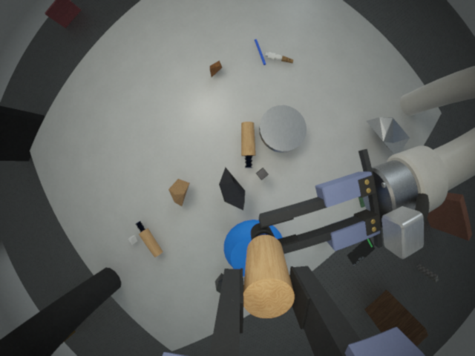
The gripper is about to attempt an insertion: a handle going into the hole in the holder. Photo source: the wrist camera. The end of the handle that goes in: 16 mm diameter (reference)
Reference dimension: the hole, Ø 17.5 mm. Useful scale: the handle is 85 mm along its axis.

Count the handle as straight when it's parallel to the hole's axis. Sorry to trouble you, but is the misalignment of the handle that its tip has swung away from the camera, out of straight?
Yes
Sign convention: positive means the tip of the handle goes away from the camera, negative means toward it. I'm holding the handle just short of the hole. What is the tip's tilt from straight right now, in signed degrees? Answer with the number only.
2
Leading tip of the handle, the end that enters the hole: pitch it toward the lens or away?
Toward the lens
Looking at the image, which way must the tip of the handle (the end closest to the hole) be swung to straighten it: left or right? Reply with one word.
left
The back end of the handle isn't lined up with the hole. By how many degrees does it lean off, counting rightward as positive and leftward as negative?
-4°
